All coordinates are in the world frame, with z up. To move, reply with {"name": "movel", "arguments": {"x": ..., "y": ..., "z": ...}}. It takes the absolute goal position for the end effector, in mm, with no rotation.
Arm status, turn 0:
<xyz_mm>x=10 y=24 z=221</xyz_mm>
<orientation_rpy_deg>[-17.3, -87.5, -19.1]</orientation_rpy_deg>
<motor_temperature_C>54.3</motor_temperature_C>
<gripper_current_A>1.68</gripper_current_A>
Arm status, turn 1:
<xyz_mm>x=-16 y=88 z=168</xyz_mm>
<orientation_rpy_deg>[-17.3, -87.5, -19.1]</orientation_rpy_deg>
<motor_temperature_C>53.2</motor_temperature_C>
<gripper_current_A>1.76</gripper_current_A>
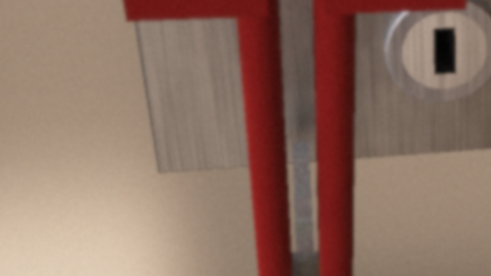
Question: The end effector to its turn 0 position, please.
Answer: {"name": "movel", "arguments": {"x": 10, "y": 24, "z": 221}}
